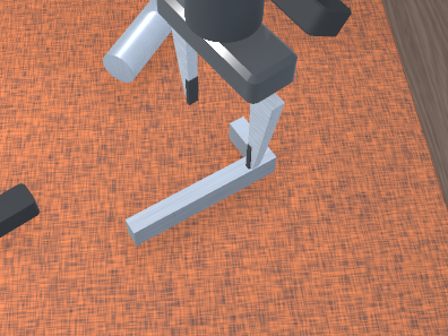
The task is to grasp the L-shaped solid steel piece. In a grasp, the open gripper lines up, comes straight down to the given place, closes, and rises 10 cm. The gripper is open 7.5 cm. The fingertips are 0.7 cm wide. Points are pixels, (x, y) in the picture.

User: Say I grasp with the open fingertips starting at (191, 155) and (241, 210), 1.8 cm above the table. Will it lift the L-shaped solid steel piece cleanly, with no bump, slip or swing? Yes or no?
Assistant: Yes
